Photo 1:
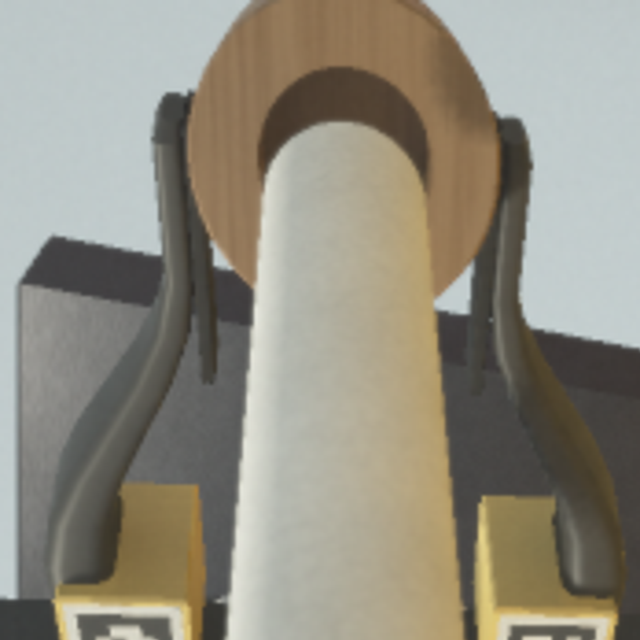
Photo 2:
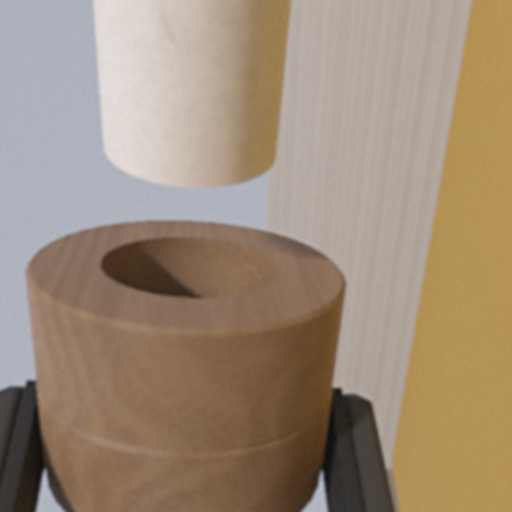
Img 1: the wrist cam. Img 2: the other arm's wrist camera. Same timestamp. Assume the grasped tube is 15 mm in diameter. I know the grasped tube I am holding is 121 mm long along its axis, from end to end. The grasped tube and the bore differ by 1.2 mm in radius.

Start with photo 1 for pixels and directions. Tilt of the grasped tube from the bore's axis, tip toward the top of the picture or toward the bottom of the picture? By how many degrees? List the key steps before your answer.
Tip at [345, 206]
50 mm back along its center line: [346, 506]
If it were straight, that would be at [348, 351]
The difference has a component of 160.7 px toward the bottom of the picture
At about 14.66 px/mm, that's 160.7 / 14.66 = 11.0 mm
Its rear end leans asin(11.0 / 50) = 13° that way, so its tip points toward the top of the picture
=> 13° up
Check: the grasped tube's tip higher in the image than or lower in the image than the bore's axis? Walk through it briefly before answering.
Tip at [345, 206], bore at [346, 165]
Gap along the axis ≈ 11.3 mm
Pushed straight in, it lands at [344, 184]
Its miss has a component of 19.0 px toward the bottom of the picture
Scale that way ≈ 11.09 px/mm
Offset = 19.0 / 11.09 = 1.7 mm
=> Lower
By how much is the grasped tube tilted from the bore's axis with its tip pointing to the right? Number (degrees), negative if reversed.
1
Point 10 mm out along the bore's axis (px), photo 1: [346, 183]
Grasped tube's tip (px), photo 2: [191, 148]
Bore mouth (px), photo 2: [190, 264]
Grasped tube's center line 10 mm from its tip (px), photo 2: [193, 24]
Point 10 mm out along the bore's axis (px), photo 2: [192, 159]
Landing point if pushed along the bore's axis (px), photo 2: [189, 270]
